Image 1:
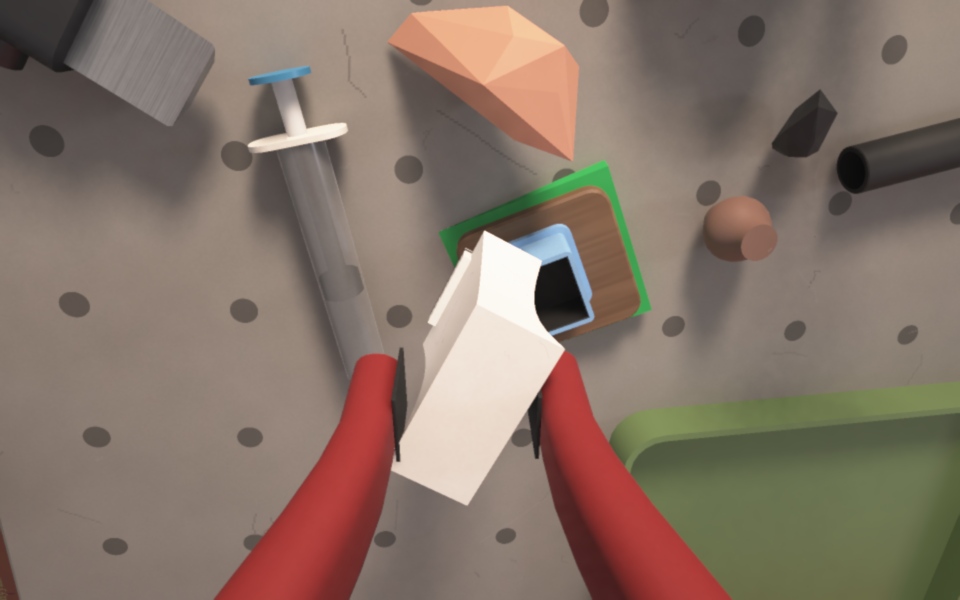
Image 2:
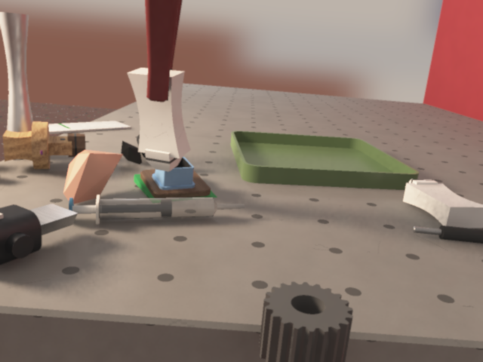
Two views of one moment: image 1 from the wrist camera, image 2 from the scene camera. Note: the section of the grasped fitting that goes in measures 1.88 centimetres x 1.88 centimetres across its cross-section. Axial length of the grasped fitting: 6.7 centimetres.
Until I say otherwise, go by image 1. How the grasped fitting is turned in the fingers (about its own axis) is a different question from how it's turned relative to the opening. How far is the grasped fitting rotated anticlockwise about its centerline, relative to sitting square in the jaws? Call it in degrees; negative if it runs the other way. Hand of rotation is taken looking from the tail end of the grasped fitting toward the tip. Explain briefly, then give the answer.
Across its tip, its midline runs from (463, 278) to (500, 298)
Square in the fingers, that would run from (460, 288) to (503, 288)
So it's rolled about 28° clockwise
Final answer: -28

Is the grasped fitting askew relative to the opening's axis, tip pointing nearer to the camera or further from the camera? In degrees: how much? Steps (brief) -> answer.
If it were straight, the grasped fitting would be seen about 26° from end-on
It's seen about 17° from end-on
Its tail end leans 26 - 17 = 9° nearer to the camera, so its tip points further from the camera
Final answer: Further, 9 degrees

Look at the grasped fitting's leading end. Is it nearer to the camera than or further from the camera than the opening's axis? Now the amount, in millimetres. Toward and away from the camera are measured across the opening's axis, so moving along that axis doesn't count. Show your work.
Image 1: tip at (482, 288), opening at (544, 300)
Image 2: tip at (166, 167), opening at (174, 162)
Let g be the gap along the axis, d the offset away from image 1's camera, and s the offset to the right in image 1
s ≈ -15.7 mm
In image 1 it looks -7.3 mm out along the axis: 0.47 g + 0.88 d + 0.09 s = -7.3
In image 2 it looks -3.7 mm out along the axis: 0.93 g + 0.06 d + 0.36 s = -3.7
Solving: g = 2.6 mm, d = -8.1 mm
Final answer: Nearer, 8.1 mm

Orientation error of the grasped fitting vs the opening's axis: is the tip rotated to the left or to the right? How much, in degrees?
Right, 2 degrees

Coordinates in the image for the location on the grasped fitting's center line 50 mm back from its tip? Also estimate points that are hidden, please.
(475, 367)

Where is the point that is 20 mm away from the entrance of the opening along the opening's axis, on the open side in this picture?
(554, 338)

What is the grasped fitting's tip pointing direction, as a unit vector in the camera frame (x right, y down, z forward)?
[0.03, -0.31, 0.95]

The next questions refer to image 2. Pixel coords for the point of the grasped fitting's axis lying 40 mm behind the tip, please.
(160, 112)

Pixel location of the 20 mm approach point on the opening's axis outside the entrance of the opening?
(176, 137)

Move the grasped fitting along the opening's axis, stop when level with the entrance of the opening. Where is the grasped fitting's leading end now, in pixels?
(166, 170)

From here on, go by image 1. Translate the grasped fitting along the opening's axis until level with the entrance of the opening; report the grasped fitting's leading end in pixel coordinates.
(481, 284)
